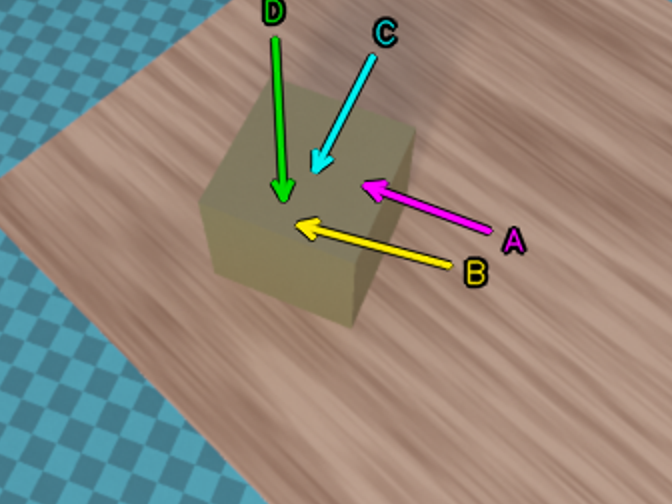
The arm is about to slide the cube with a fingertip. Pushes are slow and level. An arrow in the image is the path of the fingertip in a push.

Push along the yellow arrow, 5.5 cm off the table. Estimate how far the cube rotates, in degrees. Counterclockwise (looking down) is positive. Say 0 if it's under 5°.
-39

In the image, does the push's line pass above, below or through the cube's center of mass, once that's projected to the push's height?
Below it

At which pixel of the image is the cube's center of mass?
(311, 203)

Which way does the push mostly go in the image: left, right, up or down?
left

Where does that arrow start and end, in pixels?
From (448, 265) to (299, 225)
